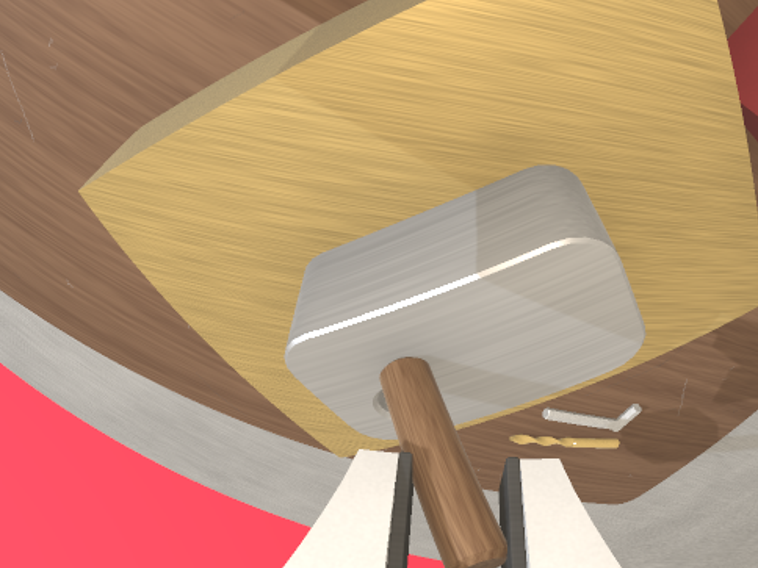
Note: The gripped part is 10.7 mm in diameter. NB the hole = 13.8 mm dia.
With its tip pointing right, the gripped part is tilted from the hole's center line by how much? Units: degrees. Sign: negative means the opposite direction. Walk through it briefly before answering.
Tip at (403, 369)
30 mm back along its center line: (450, 493)
If it were straight, that would be at (404, 499)
The difference has a component of 45.8 px right
At about 5.95 px/mm, that's 45.8 / 5.95 = 7.7 mm
Its rear end leans asin(7.7 / 30) = 15° that way, so its tip points left
So: -15
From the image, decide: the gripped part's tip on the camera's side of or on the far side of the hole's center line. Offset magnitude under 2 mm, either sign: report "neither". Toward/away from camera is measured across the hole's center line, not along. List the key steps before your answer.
Tip at (403, 369), hole at (408, 404)
Gap along the axis ≈ 1.2 mm
Pushed straight in, it lands at (403, 365)
Its miss has a component of 39.0 px towards the camera
Scale that way ≈ 2.64 px/mm
Offset = 39.0 / 2.64 = 14.8 mm
So: Camera's side
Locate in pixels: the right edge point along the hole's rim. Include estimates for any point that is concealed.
(438, 404)
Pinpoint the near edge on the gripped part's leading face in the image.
(403, 357)
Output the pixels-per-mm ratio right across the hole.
4.4
